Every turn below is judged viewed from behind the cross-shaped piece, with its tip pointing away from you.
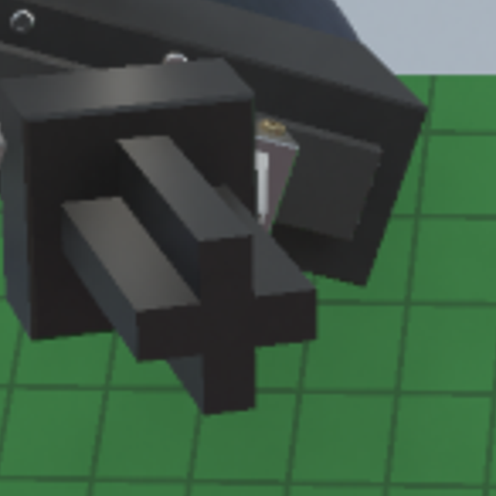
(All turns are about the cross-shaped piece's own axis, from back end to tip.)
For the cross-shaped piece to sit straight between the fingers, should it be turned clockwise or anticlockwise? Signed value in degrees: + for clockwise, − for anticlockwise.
-21
